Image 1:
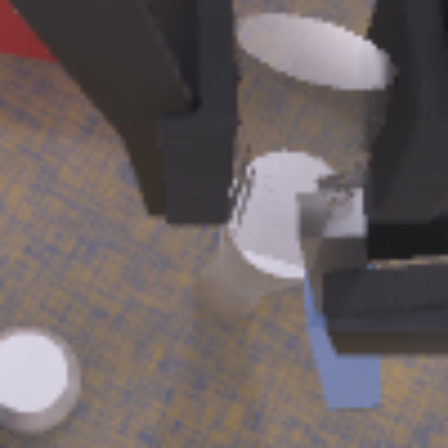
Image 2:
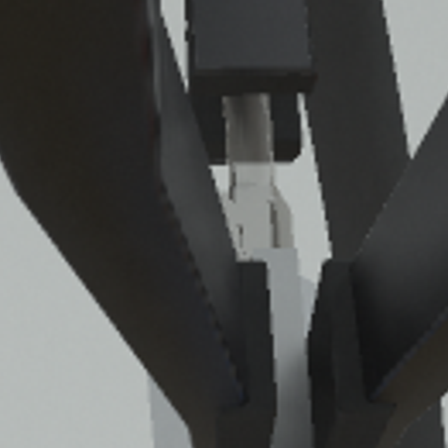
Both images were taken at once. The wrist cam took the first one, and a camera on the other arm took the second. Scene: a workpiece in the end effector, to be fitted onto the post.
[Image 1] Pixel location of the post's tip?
(330, 213)

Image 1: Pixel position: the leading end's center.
(278, 223)

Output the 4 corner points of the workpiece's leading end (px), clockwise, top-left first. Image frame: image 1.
(245, 176), (332, 203), (311, 271), (223, 243)

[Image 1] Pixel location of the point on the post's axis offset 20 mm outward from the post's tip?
(324, 169)

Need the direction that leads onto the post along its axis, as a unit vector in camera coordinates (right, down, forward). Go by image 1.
[0.21, 0.36, 0.91]

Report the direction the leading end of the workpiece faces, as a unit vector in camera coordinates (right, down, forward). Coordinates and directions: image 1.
[0.05, 0.36, 0.93]

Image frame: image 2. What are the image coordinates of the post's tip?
(273, 263)

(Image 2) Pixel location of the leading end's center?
(259, 274)

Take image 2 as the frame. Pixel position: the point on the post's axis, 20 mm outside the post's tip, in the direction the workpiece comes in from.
(266, 179)

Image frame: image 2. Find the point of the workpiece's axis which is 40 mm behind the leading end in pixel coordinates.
(247, 105)

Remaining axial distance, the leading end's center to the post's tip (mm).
2.7 mm

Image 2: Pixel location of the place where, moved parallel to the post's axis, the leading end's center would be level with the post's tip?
(259, 285)

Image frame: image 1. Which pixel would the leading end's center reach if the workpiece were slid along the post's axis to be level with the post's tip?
(279, 228)

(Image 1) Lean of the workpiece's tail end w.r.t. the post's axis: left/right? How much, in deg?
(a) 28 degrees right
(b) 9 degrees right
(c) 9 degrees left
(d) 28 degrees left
b

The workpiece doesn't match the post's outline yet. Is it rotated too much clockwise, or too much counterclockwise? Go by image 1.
It's rotated too much clockwise.

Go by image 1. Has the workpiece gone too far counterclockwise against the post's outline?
No

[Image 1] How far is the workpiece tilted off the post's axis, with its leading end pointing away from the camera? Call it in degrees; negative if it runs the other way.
+2

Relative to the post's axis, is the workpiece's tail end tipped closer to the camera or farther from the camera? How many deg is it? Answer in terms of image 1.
closer, 2 degrees

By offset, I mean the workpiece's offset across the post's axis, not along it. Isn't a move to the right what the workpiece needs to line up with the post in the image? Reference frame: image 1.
Yes

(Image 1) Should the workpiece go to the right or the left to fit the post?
It should go to the right.

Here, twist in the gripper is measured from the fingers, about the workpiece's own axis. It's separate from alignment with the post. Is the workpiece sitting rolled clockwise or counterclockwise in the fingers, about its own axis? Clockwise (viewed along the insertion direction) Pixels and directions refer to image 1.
clockwise

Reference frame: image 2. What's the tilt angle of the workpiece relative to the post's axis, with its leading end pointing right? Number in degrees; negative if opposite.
0

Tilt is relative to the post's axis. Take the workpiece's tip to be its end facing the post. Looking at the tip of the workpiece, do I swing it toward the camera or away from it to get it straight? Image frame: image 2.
Toward

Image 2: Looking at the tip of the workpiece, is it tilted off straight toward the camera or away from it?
Away
